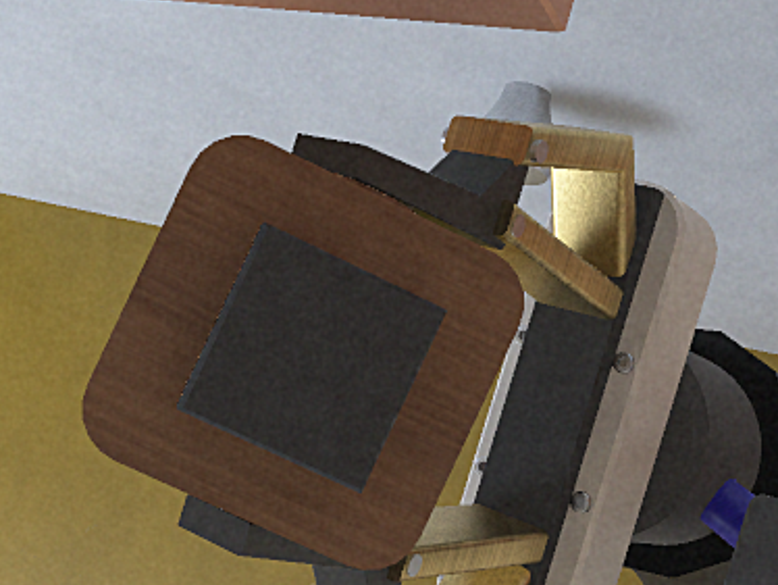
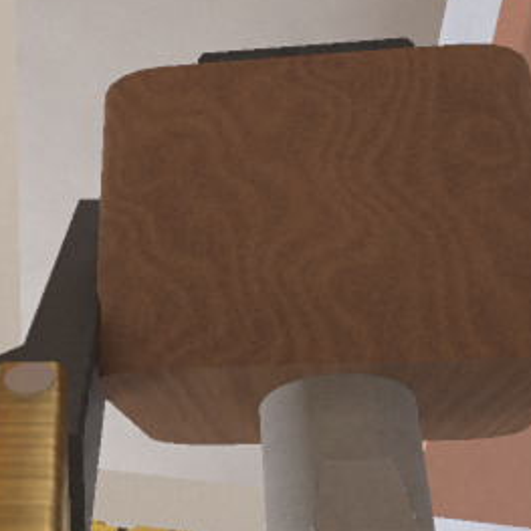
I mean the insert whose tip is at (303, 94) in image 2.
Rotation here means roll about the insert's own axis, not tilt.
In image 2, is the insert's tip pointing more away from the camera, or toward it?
Away
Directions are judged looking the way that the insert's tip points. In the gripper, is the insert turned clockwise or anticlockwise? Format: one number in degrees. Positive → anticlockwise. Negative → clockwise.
8
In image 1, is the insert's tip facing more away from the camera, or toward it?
Toward
